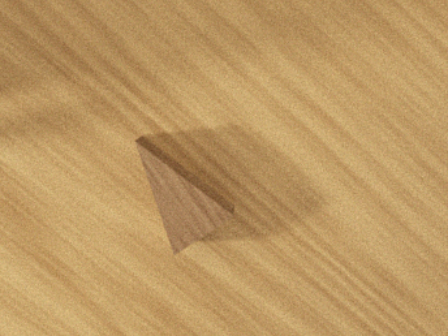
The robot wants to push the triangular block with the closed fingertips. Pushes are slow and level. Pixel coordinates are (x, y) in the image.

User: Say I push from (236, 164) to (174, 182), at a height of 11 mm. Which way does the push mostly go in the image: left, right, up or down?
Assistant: left

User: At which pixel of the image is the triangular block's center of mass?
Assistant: (183, 199)

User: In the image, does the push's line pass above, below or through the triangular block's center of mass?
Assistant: Above it

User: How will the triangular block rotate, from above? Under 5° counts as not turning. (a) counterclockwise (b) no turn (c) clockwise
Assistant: a
